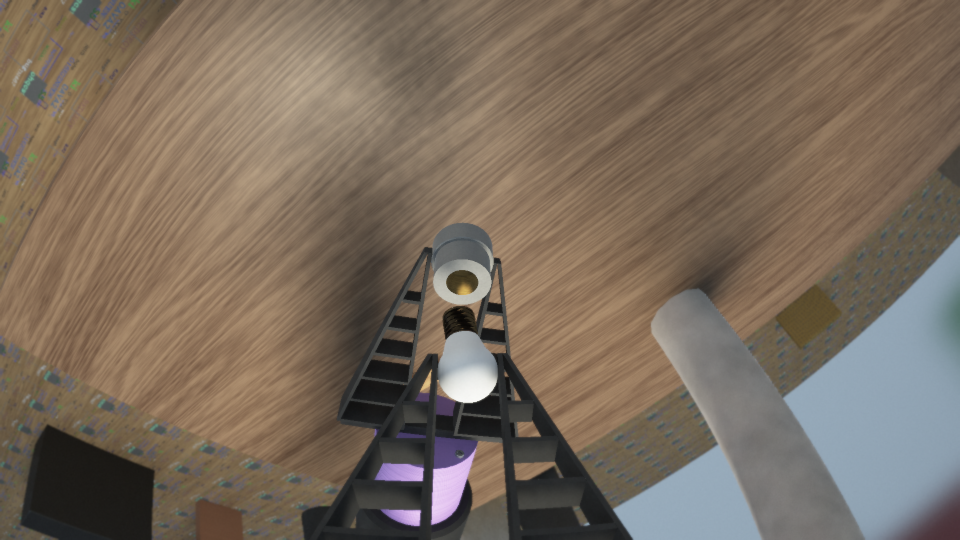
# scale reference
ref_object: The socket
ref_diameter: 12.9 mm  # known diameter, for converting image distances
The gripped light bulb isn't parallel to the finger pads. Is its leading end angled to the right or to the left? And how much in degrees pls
left, 7°
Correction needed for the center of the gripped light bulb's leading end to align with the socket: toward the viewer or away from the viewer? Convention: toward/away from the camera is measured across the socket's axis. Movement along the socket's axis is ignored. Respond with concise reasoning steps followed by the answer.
Leading end at (458, 315), socket at (462, 282)
Gap along the axis ≈ 20.8 mm
Pushed straight in, it lands at (458, 280)
Its miss has a component of 2.8 px toward the viewer
Scale that way ≈ 1.97 px/mm
Offset = 2.8 / 1.97 = 1.4 mm
So: away
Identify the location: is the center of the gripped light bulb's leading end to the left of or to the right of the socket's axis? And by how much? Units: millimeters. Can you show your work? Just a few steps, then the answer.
Leading end at (458, 315), socket at (462, 282)
Gap along the axis ≈ 20.8 mm
Pushed straight in, it lands at (458, 280)
Its miss has a component of 3.5 px to the left
Scale that way ≈ 2.53 px/mm
Offset = 3.5 / 2.53 = 1.4 mm
So: left, 1.4 mm
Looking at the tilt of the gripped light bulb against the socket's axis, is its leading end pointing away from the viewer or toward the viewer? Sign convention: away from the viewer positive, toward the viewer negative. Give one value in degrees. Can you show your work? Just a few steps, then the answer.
If it were straight, the gripped light bulb would be seen about 43° from end-on
It's seen about 50° from end-on
Its tail end leans 50 - 43 = 7° away from the viewer, so its leading end points toward the viewer
So: -7
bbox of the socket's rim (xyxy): [446, 269, 478, 295]
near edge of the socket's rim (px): (462, 269)
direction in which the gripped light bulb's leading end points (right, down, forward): [-0.15, -0.70, 0.70]
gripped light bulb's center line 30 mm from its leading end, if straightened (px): (457, 379)
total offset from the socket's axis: 2.0 mm
